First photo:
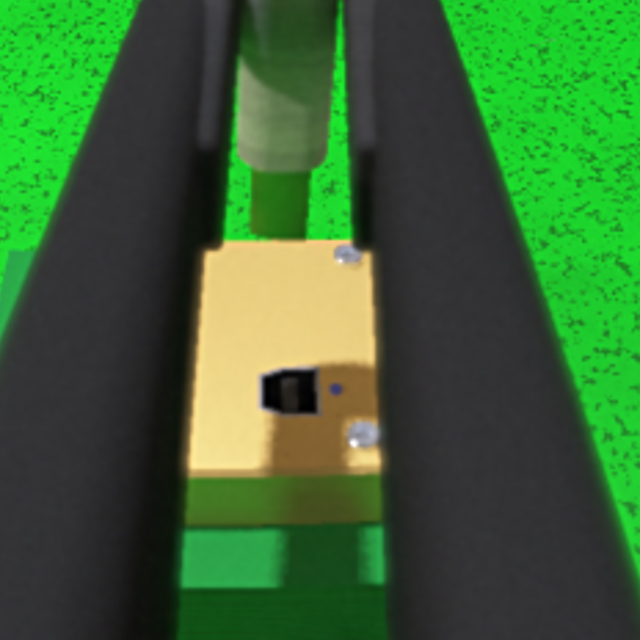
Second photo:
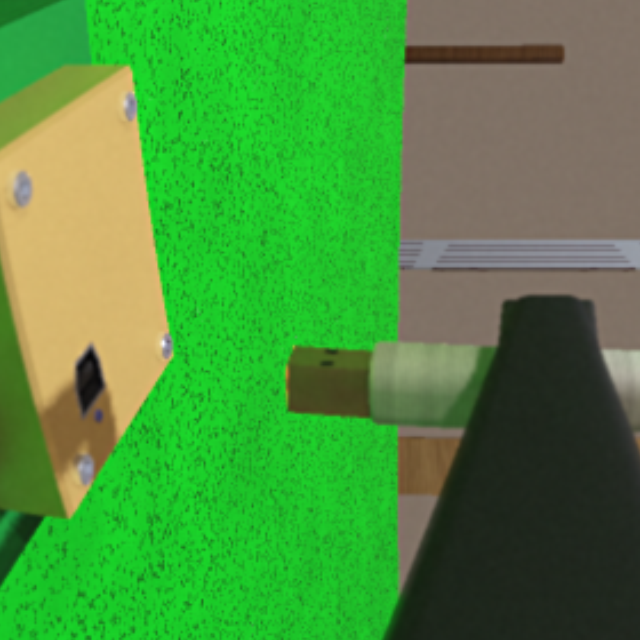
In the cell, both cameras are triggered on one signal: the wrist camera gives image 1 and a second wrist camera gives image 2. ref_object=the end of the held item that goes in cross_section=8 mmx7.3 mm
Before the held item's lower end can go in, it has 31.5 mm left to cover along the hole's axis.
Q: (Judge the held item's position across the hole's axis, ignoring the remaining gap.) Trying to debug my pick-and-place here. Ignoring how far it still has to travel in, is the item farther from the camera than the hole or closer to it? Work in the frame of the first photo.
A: Farther
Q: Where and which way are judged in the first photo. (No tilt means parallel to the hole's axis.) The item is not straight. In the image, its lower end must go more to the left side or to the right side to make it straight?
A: right
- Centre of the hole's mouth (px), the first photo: (289, 391)
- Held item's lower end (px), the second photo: (291, 376)
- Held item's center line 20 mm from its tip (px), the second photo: (429, 385)
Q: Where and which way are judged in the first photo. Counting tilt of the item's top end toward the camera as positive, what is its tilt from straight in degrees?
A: -2°
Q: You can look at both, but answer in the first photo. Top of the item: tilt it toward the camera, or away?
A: Toward
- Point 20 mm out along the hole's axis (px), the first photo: (287, 297)
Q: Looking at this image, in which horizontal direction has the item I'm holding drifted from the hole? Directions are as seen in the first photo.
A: To the left.
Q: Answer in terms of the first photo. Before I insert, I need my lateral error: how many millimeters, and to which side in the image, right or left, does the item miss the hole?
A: 1.1 mm, left
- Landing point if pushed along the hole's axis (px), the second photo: (94, 363)
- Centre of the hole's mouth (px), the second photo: (88, 378)
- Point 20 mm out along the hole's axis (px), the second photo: (211, 388)
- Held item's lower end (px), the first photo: (278, 222)
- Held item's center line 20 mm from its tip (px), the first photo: (285, 95)
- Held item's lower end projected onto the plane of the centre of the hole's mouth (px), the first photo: (281, 377)
